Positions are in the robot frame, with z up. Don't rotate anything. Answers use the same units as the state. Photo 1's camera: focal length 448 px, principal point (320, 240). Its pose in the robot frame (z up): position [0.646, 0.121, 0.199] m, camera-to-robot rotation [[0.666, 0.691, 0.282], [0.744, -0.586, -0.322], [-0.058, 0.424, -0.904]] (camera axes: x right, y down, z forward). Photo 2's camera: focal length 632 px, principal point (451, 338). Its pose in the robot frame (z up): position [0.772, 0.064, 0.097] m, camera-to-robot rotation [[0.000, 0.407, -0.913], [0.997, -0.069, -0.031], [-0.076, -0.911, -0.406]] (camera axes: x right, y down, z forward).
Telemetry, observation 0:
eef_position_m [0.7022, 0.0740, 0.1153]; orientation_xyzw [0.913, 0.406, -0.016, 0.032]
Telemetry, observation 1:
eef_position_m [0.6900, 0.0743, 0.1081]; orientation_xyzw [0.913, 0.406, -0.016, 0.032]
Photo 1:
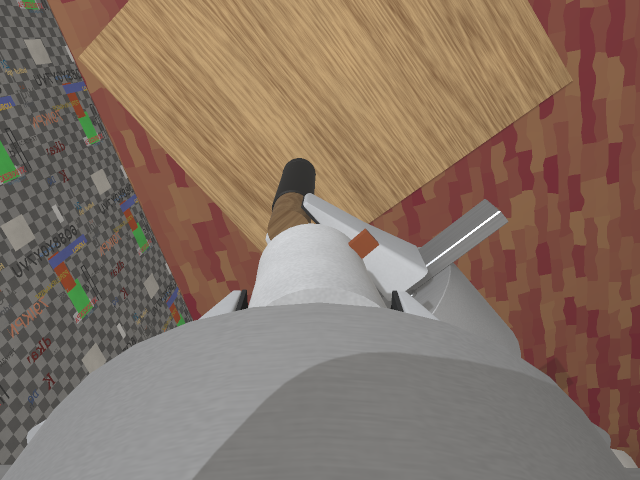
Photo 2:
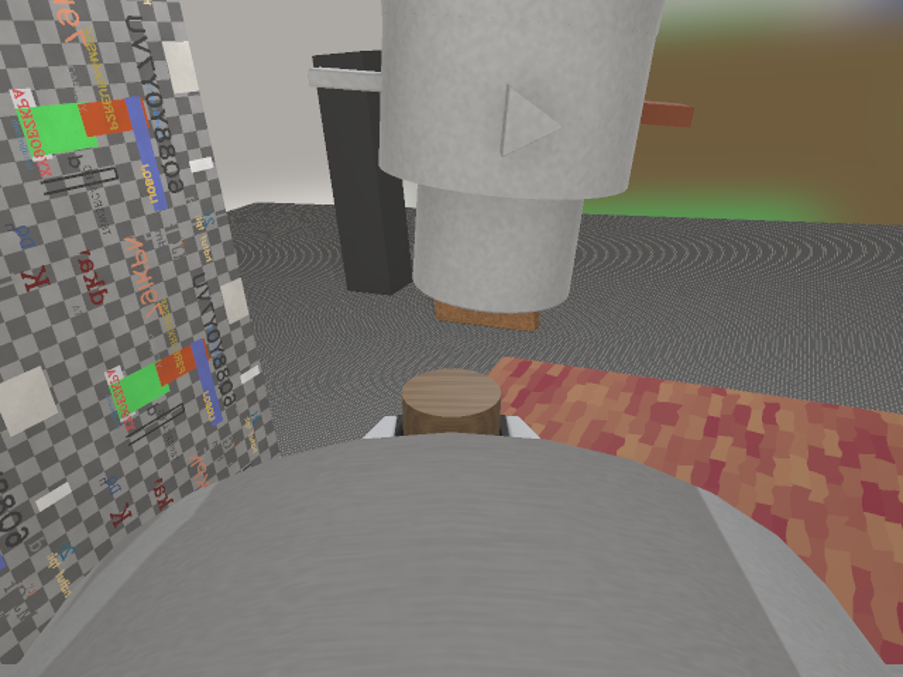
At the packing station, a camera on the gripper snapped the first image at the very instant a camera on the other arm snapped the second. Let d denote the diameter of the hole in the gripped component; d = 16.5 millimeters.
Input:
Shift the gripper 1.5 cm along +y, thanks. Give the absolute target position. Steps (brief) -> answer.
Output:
Now at [0.6900, 0.0743, 0.1081]
Move by [0.0000, 0.0150, 0.0000]
x: 0.6900 + 0.0000 = 0.6900
y: 0.0743 + 0.0150 = 0.0893
z: 0.1081 + 0.0000 = 0.1081
Final answer: [0.6900, 0.0893, 0.1081]
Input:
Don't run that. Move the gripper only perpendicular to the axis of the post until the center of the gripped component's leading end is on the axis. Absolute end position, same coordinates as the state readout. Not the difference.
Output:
[0.6840, 0.0689, 0.1085]
